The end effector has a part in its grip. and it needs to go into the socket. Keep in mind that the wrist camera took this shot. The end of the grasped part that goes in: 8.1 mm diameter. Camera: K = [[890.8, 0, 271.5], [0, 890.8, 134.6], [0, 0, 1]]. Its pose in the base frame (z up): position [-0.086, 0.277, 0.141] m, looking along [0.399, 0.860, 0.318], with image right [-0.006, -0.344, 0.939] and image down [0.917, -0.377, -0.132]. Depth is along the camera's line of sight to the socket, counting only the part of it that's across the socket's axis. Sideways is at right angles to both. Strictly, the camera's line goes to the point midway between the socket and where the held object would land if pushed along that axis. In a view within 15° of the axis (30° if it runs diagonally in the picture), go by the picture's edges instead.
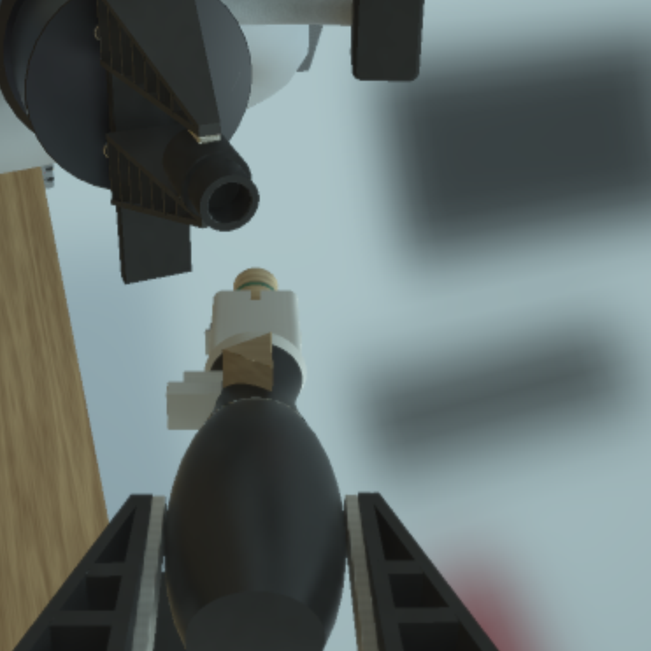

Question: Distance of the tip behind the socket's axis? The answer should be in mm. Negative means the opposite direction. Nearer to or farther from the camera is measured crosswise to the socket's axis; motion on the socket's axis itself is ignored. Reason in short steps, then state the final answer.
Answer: Tip at (255, 285), socket at (229, 203)
Gap along the axis ≈ 25.5 mm
Pushed straight in, it lands at (212, 221)
Its miss has a component of 4.4 px away from the viewer
Scale that way ≈ 4.08 px/mm
Offset = 4.4 / 4.08 = 1.1 mm
Answer: 1.1

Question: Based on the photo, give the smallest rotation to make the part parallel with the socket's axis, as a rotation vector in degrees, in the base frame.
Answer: [-20, 0, 0]

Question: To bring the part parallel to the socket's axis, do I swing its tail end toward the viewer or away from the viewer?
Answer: Away

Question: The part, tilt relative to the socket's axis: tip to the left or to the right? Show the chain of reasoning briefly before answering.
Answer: Tip at (255, 285)
50 mm back along its center line: (255, 501)
If it were straight, that would be at (385, 481)
The difference has a component of 117.1 px to the left
At about 7.72 px/mm, that's 117.1 / 7.72 = 15.2 mm
Its tail end leans asin(15.2 / 50) = 18° that way, so its tip points to the right
Answer: Right

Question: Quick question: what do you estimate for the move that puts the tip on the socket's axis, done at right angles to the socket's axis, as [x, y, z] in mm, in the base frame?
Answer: [-3.3, 0.1, 3.8]

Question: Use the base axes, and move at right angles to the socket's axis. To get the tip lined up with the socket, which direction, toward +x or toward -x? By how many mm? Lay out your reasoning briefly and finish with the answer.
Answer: Move to the right ≈ 4.9 mm, along [-0.49, 0.02, 0.87]
Move away from the viewer ≈ -1.1 mm, along [0.87, 0.01, 0.49]
x: 4.9 × -0.49 + -1.1 × 0.87 = -3.4 mm
Answer: 3.4 mm -x
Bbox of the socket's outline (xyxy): [208, 183, 250, 223]
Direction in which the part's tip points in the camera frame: [-0.02, -0.40, 0.91]
